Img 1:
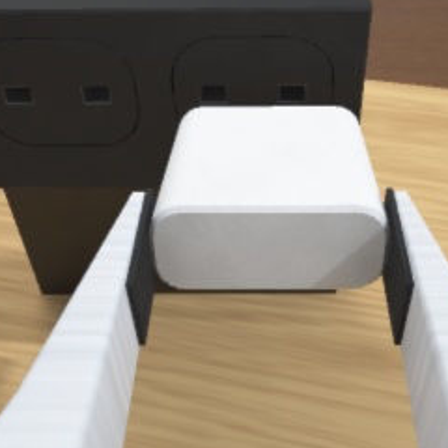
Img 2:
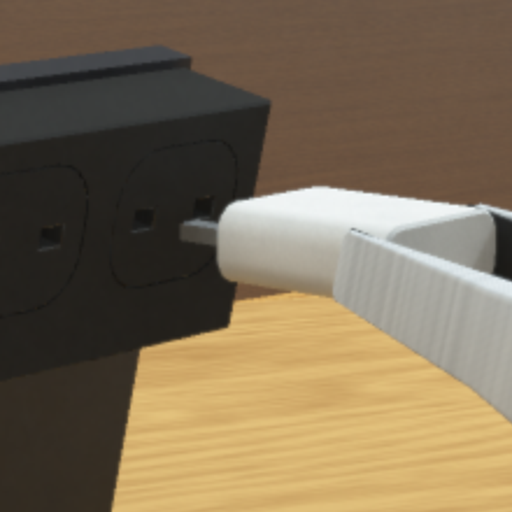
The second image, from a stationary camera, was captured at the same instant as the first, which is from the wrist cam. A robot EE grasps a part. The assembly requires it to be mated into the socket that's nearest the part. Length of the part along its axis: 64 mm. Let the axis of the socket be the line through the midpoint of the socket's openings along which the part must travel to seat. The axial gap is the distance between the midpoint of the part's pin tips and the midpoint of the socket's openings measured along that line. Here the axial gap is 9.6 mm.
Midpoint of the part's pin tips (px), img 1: [269, 113]
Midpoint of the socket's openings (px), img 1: [252, 94]
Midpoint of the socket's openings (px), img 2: [174, 213]
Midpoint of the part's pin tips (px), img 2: [217, 224]
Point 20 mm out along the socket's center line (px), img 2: [238, 241]
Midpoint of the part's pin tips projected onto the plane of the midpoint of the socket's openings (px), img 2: [187, 211]
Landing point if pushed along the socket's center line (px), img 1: [269, 94]
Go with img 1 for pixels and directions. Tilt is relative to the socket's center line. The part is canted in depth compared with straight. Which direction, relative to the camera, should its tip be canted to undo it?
Toward the camera
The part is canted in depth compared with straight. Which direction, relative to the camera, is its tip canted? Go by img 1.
Away from the camera
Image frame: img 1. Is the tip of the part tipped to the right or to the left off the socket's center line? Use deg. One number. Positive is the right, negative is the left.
0
